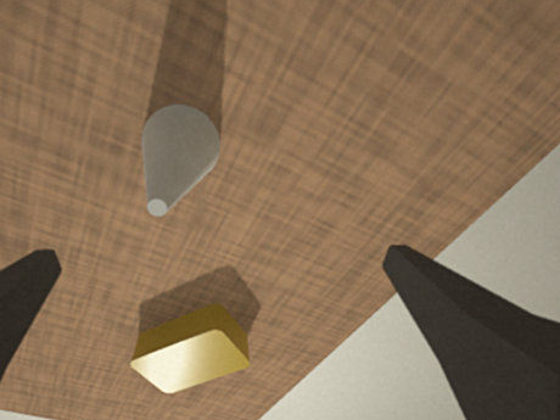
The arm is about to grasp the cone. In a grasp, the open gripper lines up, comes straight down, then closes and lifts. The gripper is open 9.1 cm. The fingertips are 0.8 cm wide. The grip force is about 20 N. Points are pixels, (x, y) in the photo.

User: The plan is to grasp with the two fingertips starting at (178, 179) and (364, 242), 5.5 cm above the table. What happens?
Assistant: A finger hits the cone on the way in.
